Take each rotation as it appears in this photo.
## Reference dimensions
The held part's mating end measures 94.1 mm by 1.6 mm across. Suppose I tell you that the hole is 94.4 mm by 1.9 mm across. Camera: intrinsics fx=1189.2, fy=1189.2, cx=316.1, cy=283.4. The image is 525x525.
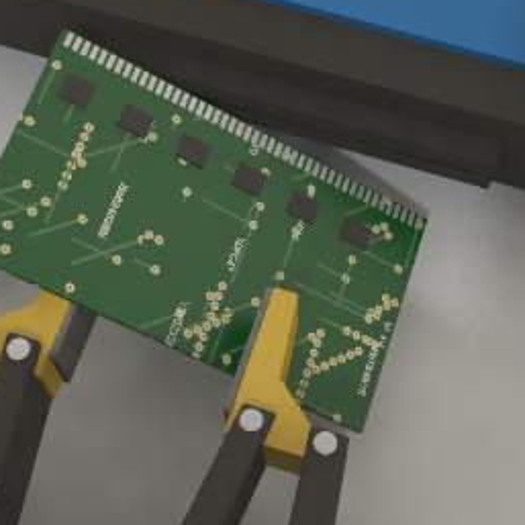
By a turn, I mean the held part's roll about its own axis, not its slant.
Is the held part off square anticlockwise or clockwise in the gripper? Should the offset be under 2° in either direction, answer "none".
clockwise
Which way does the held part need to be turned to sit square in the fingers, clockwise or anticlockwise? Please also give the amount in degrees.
24° anticlockwise
